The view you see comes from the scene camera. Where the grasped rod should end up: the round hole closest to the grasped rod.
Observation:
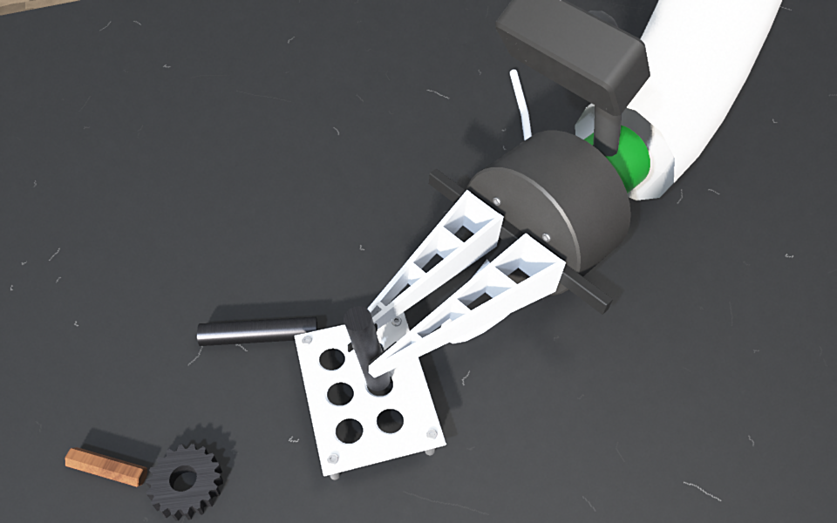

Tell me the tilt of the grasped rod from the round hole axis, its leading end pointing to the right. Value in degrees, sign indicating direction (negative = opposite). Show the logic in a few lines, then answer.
Leading end at [378, 379]
50 mm back along its center line: [362, 332]
If it were straight, that would be at [377, 326]
The difference has a component of 14.9 px to the left
At about 2.25 px/mm, that's 14.9 / 2.25 = 6.6 mm
Its top leans asin(6.6 / 50) = 8° that way, so its leading end points to the right
Answer: 8

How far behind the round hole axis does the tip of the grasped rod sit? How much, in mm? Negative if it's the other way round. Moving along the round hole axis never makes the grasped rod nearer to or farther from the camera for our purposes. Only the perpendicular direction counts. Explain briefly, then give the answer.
Leading end at [378, 379], round hole at [380, 383]
Gap along the axis ≈ 2.0 mm
Pushed straight in, it lands at [378, 381]
Its miss has a component of 1.4 px away from the viewer
Scale that way ≈ 1.78 px/mm
Offset = 1.4 / 1.78 = 0.8 mm
Answer: 0.8

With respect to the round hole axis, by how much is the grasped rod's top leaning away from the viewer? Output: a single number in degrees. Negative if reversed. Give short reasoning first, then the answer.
If it were straight, the grasped rod would be seen about 28° from end-on
It's seen about 26° from end-on
Its top leans 28 - 26 = 2° toward the viewer, so its leading end points away from the viewer
Answer: -2
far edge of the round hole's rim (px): [380, 371]
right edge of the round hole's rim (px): [393, 382]
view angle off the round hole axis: 28°
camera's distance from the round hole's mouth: 37.0 cm
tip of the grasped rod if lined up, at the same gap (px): [380, 381]
